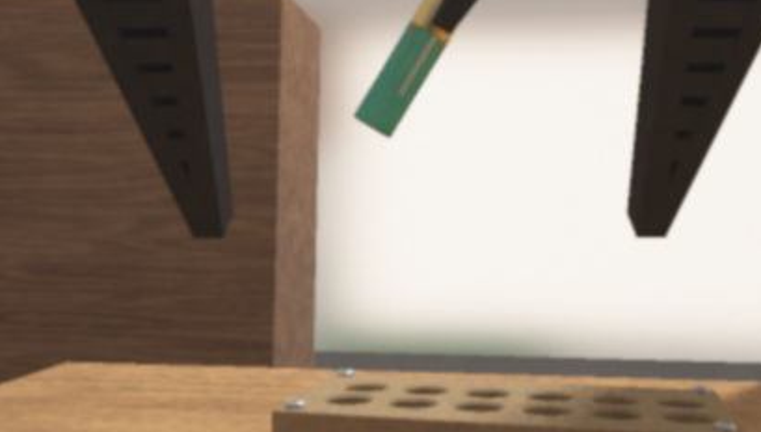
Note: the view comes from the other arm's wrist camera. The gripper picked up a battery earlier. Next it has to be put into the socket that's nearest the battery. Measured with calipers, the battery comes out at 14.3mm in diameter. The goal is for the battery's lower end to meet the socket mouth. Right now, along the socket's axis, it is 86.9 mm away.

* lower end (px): x=371, y=127

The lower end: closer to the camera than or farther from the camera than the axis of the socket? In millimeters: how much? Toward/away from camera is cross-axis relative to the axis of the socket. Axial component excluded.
Unclear from this view: probably between 10.0 mm closer and 3.0 mm farther. I'd look again from closer, or from another side.
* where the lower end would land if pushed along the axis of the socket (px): x=366, y=401
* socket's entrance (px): x=347, y=399
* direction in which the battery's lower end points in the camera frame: [-0.52, 0.85, 0.05]

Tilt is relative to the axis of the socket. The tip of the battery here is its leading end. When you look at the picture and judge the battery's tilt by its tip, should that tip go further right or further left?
The tip should go further right.

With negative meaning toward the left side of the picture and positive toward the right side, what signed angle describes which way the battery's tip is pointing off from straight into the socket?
-30°
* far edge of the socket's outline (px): x=348, y=394
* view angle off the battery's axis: 87°
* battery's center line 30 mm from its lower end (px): x=419, y=48

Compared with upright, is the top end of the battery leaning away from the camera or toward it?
toward

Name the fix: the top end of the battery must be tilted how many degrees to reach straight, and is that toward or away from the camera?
9 degrees away from the camera
